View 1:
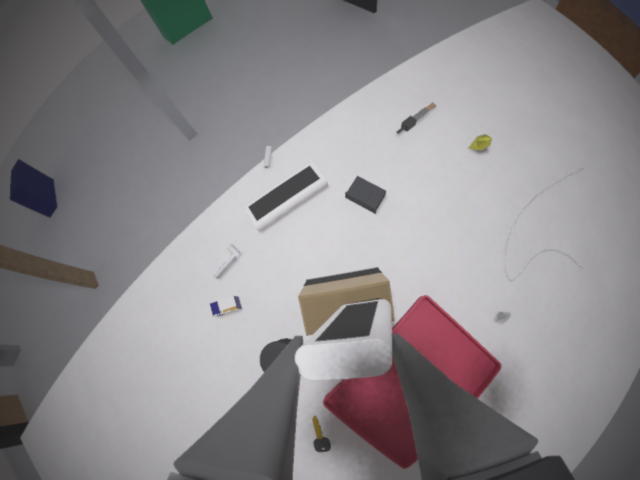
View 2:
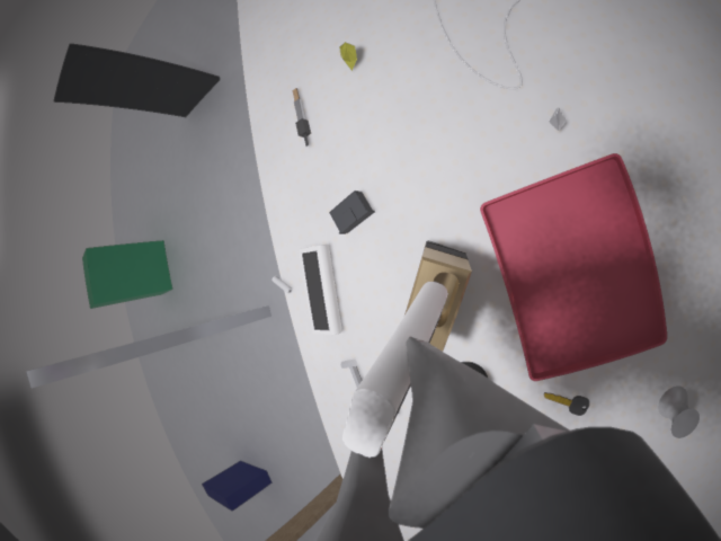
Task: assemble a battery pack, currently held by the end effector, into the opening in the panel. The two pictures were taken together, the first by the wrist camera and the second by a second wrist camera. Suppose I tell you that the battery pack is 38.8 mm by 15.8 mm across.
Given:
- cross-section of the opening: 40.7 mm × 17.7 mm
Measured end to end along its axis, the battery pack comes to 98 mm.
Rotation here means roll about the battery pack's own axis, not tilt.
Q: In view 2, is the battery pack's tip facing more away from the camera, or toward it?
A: Away

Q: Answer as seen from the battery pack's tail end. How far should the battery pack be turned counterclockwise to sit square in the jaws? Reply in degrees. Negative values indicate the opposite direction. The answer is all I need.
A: -9.3
